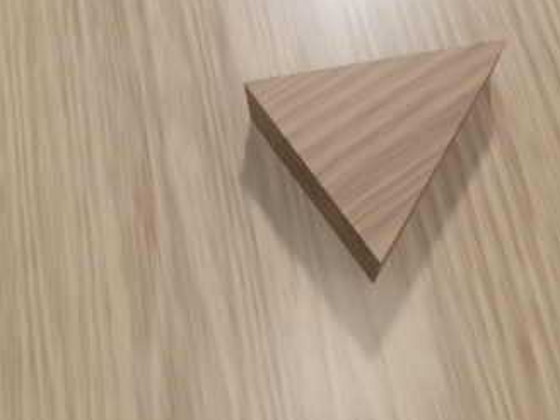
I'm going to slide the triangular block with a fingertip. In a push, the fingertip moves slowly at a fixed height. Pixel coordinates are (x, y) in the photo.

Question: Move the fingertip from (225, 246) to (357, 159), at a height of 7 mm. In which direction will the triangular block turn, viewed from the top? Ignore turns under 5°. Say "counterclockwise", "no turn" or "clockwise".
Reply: no turn
